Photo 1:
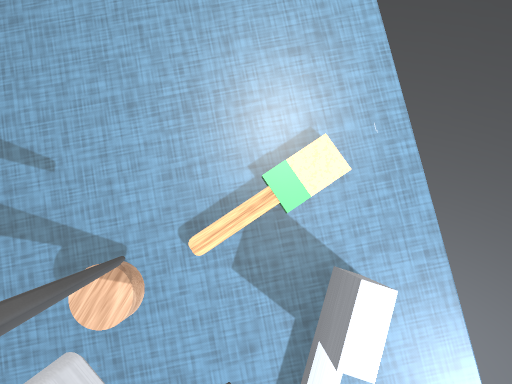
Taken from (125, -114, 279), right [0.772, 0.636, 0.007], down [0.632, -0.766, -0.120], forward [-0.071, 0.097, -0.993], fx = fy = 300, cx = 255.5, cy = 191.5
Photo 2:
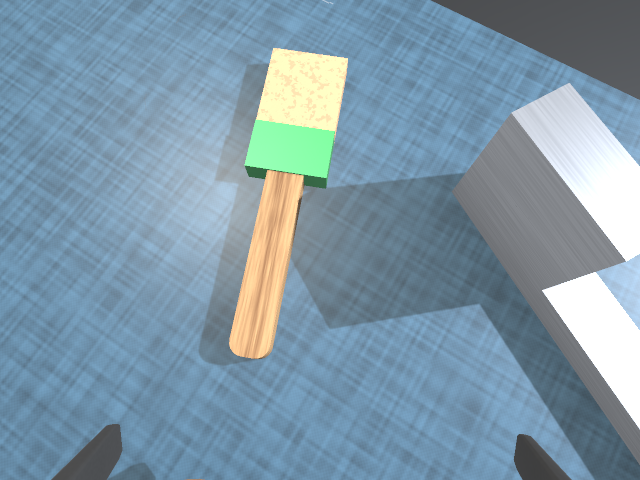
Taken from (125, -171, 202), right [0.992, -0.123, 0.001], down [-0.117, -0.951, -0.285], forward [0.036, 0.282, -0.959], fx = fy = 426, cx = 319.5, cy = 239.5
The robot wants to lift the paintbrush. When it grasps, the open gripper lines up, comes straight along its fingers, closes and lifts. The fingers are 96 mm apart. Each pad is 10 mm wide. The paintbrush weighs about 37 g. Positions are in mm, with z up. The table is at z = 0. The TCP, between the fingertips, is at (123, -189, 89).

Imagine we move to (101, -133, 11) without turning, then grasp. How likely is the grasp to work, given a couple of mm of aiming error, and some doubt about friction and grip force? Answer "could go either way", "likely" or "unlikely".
could go either way
